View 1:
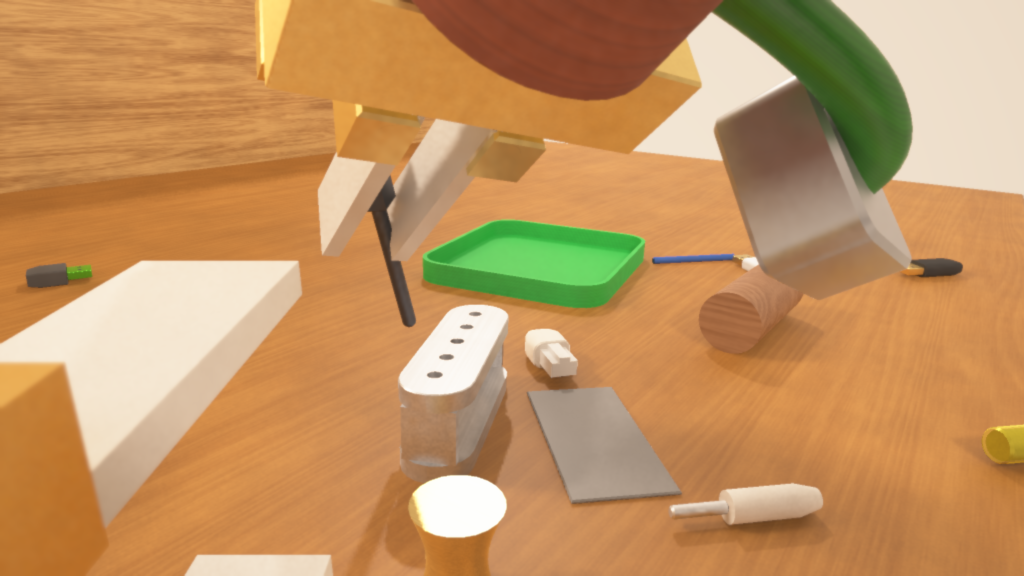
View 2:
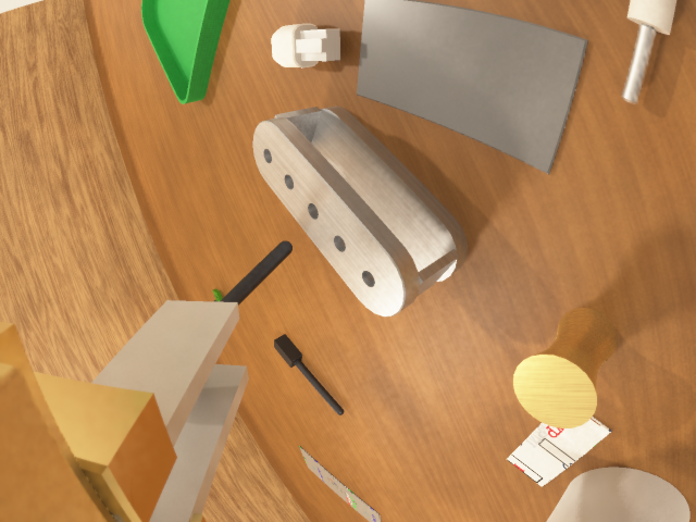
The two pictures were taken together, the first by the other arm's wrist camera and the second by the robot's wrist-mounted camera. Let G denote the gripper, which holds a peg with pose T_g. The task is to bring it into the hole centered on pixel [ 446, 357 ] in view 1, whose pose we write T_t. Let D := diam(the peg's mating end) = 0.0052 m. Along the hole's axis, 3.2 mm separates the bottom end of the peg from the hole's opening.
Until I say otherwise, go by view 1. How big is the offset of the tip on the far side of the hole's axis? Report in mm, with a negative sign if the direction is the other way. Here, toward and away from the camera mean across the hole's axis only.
21.2

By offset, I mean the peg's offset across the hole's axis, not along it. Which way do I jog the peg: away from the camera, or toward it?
toward

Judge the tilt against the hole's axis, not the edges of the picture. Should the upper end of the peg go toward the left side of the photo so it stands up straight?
No

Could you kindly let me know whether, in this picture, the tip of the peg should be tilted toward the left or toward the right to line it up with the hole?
The tip should be tilted toward the left.

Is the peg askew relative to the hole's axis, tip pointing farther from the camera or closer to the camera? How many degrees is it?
14° farther

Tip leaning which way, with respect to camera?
Away from the camera.
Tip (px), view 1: (410, 325)
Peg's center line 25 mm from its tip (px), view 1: (395, 269)
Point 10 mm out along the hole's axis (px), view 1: (446, 330)
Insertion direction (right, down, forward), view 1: [-0.03, 0.95, 0.31]
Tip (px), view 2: (290, 243)
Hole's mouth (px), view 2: (339, 243)
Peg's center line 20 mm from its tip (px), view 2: (251, 281)
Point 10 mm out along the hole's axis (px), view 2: (313, 256)
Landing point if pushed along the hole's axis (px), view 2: (297, 240)
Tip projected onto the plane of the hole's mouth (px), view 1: (410, 333)
